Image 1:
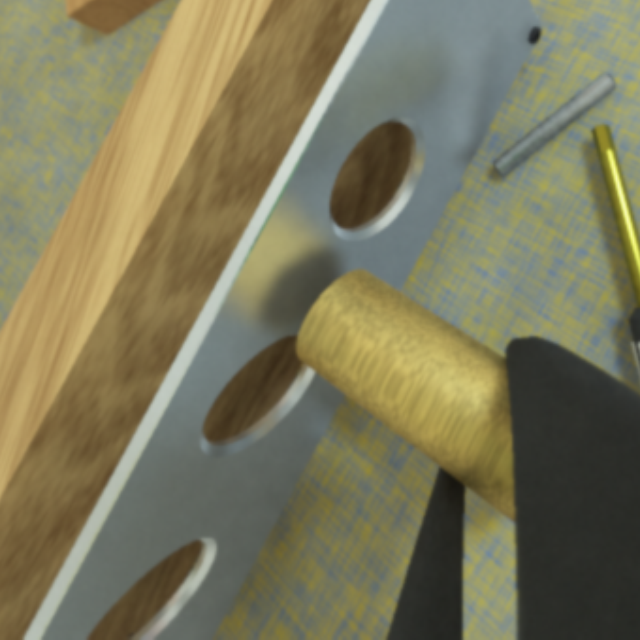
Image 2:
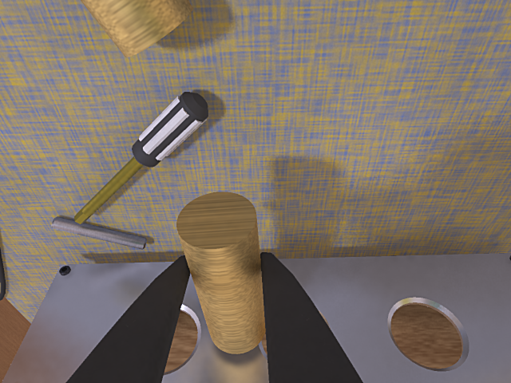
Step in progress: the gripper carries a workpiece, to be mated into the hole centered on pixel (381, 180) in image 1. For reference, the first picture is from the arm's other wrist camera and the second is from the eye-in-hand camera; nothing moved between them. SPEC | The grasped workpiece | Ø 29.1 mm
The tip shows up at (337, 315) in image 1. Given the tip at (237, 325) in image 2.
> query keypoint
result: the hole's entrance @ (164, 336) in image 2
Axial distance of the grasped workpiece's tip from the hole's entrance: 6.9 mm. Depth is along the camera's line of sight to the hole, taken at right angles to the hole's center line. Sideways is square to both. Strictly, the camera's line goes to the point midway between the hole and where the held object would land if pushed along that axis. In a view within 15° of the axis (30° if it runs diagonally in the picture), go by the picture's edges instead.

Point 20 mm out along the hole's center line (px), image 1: (437, 213)
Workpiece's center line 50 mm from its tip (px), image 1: (488, 419)
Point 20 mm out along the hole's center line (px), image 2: (155, 317)
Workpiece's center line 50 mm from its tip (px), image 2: (225, 264)
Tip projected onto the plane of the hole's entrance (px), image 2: (238, 331)
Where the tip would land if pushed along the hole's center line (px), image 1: (320, 302)
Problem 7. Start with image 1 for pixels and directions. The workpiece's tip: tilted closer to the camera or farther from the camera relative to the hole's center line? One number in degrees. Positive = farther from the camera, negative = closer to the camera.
-1
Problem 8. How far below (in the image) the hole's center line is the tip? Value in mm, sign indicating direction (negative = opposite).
37
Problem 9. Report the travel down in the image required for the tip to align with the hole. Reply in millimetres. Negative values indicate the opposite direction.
-37
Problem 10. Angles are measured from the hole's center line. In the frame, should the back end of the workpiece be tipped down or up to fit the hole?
down
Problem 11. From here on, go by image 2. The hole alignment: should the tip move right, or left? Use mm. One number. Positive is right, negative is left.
-37
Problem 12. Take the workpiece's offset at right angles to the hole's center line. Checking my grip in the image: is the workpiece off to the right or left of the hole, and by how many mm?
Right, 37 mm
